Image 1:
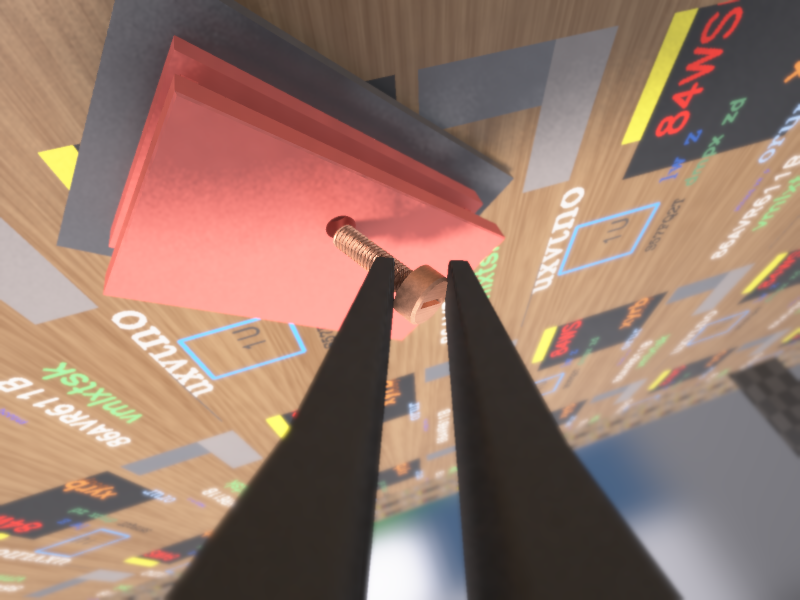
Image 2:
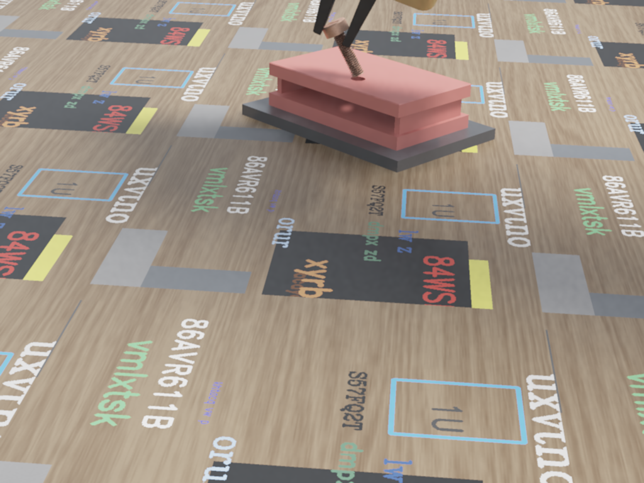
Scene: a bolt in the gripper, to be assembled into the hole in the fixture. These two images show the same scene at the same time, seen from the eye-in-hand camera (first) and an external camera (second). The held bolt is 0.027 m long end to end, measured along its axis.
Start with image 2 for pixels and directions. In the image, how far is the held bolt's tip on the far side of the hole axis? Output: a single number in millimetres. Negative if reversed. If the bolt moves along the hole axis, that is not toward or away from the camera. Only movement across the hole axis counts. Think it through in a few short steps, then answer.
Image 2: tip at (358, 74), hole at (357, 78)
Image 1: tip at (342, 235), hole at (340, 227)
Let g be the gap along the axis, d the offset away from image 2's camera, and s the offset to the right in image 2
s ≈ 0.2 mm
In image 2 it looks 1.7 mm out along the axis: 0.96 g + 0.29 d = 1.7
In image 1 it looks 1.8 mm out along the axis: 0.69 g + 0.73 d - 0.02 s = 1.8
Solving: g = 1.4 mm, d = 1.1 mm
Answer: +1.1

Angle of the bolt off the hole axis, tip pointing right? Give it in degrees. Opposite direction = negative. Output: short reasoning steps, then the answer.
Tip at (358, 74)
20 mm back along its center line: (339, 35)
If it were straight, that would be at (360, 31)
The difference has a component of 20.9 px left
At about 2.22 px/mm, that's 20.9 / 2.22 = 9.4 mm
Its rear end leans asin(9.4 / 20) = 28° that way, so its tip points right
Answer: +28

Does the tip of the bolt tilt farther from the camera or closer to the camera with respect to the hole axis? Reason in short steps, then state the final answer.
If it were straight, the bolt would be seen about 74° from end-on
It's seen about 79° from end-on
Its rear end leans 79 - 74 = 5° farther from the camera, so its tip points closer to the camera
Answer: Closer
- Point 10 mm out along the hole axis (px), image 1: (351, 259)
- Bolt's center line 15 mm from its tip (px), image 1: (390, 271)
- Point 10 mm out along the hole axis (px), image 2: (358, 57)
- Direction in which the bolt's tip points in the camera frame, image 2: [0.44, 0.85, 0.29]
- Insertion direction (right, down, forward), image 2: [-0.03, 0.91, 0.41]
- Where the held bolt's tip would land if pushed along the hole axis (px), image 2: (358, 78)
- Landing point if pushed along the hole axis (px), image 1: (341, 231)

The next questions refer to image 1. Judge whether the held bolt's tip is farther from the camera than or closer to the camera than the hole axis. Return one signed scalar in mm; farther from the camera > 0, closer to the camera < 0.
+1.1

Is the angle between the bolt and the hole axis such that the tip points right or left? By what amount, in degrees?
28 degrees left
